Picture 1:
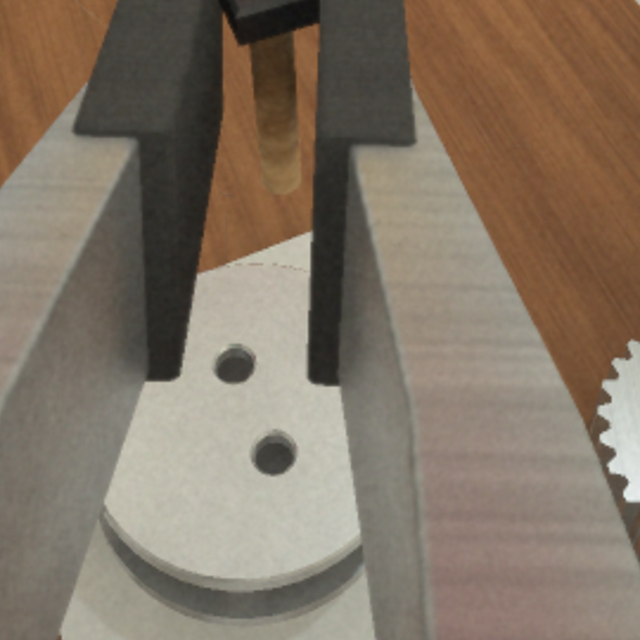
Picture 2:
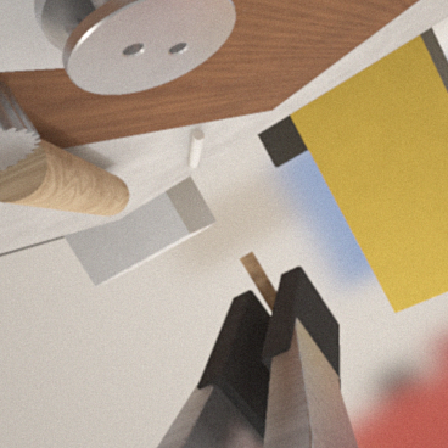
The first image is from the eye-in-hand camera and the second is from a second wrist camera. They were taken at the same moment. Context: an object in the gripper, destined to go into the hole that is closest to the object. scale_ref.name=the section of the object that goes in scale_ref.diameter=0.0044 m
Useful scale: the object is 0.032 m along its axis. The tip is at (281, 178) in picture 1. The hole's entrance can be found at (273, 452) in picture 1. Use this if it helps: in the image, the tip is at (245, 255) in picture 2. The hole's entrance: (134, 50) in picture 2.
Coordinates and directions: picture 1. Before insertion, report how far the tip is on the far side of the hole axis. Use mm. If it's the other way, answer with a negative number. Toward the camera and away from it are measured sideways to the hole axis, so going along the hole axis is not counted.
0.0

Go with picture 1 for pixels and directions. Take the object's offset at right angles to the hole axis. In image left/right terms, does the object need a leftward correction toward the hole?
Yes

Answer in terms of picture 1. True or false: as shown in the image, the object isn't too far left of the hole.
True

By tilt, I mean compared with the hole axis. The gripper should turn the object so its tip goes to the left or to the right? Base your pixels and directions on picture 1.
So the tip goes to the left.
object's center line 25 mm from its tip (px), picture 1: (270, 21)
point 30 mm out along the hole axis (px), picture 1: (272, 341)
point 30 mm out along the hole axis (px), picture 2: (190, 149)
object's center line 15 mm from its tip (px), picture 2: (272, 298)
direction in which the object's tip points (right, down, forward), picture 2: [-0.50, -0.86, -0.08]
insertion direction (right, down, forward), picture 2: [-0.47, -0.87, -0.12]
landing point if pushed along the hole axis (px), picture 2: (130, 53)
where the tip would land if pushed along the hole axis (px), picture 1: (282, 451)

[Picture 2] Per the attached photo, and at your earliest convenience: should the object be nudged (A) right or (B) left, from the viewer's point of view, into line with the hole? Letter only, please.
A

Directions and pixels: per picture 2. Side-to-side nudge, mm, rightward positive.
1.1 mm

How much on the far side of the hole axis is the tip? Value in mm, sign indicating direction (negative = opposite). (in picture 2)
+0.6

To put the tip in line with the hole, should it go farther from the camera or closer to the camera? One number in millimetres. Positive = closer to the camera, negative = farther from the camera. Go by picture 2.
+0.6

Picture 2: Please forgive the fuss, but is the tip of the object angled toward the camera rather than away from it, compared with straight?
No

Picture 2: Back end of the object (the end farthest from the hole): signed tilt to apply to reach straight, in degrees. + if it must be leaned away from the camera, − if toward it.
2.3°
